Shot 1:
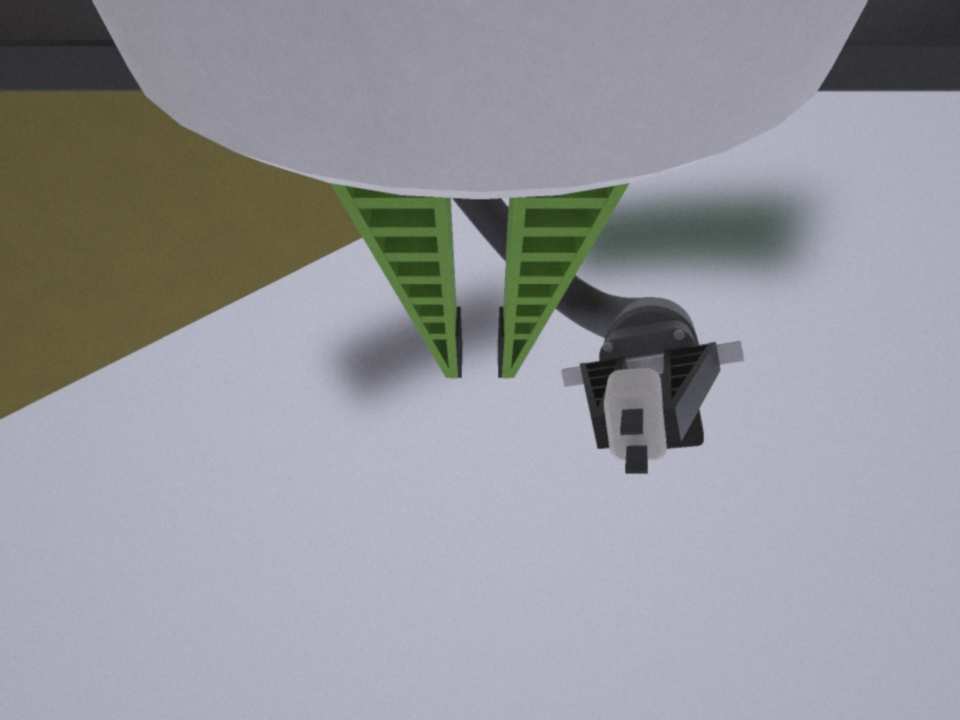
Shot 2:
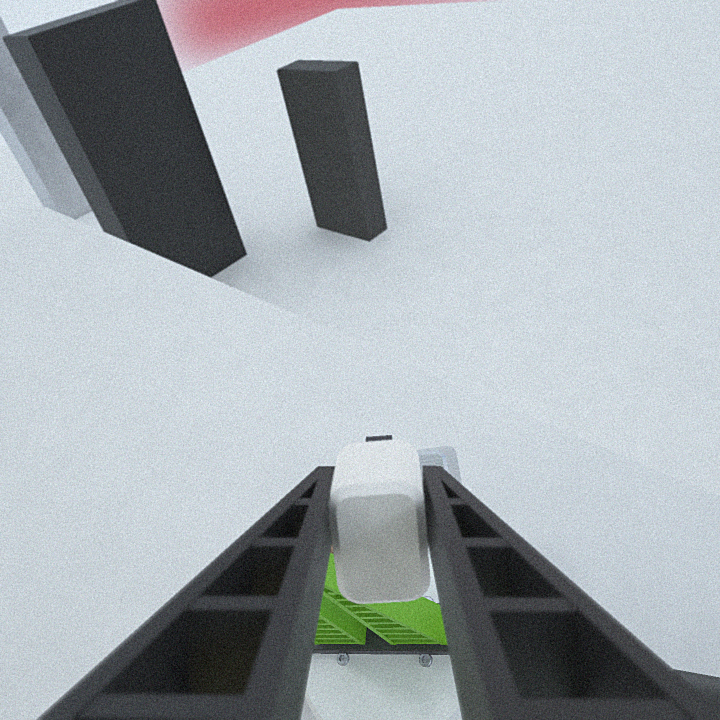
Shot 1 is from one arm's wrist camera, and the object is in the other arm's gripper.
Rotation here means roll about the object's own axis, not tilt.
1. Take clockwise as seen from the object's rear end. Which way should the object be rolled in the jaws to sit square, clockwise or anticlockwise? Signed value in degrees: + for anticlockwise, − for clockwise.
-5
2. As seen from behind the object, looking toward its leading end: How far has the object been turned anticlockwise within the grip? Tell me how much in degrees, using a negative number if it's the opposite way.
5
